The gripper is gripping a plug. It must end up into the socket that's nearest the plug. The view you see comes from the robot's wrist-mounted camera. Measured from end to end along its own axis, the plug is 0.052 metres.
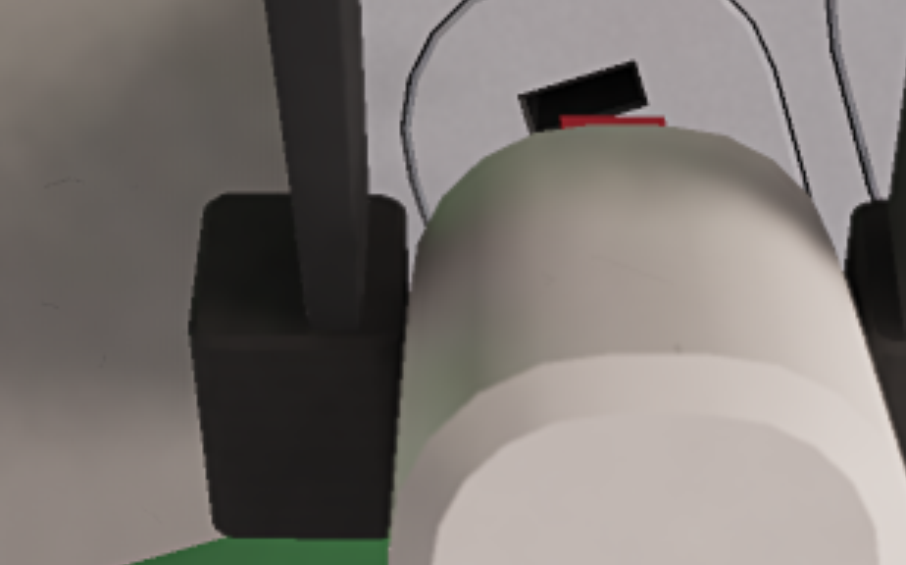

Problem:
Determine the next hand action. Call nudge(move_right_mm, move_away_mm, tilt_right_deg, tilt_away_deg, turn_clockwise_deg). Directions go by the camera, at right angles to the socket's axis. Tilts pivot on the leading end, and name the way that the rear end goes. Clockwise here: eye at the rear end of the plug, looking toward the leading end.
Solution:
nudge(0.1, 0.1, -2, -4, -18)
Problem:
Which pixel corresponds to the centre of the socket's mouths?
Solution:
[611, 193]
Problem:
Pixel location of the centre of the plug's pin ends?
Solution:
[609, 224]
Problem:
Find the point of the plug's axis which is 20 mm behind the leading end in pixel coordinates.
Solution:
[623, 353]
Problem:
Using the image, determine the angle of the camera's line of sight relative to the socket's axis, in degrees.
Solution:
15°
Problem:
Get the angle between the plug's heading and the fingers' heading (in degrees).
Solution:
70°
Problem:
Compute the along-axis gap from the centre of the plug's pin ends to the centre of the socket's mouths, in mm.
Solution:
7.8 mm
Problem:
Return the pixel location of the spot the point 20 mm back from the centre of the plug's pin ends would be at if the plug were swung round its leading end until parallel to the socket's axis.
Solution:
[608, 326]
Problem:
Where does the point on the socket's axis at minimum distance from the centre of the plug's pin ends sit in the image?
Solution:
[611, 227]
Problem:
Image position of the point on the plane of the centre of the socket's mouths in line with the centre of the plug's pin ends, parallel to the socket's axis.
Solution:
[610, 191]
